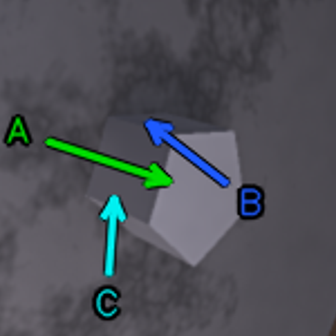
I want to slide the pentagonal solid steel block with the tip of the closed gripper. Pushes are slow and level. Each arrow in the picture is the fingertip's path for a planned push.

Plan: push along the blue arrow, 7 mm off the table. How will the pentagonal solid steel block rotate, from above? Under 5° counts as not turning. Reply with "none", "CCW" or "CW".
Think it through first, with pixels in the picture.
The push goes from [225, 182] to [149, 123].
In the picture, it goes mostly left.
The center of mass is at [167, 180]. Projected to the push's height, it's at [148, 173].
The push's line passes above the center of mass.
Pushing left, above the center of mass, turns it counterclockwise.
Answer: CCW
